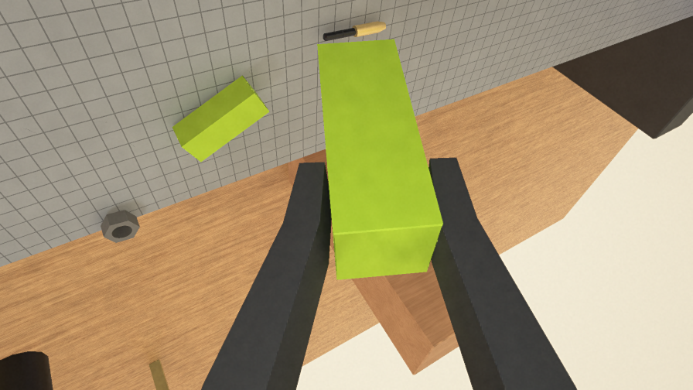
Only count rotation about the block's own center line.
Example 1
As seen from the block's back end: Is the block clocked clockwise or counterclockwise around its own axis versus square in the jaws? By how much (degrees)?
4° clockwise
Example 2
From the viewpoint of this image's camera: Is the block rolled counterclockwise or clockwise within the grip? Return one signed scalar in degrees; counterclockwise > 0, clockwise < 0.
-4
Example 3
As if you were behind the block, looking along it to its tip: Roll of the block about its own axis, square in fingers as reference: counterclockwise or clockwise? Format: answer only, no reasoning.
Clockwise
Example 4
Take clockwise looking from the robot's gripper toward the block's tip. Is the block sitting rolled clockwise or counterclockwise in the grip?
Clockwise
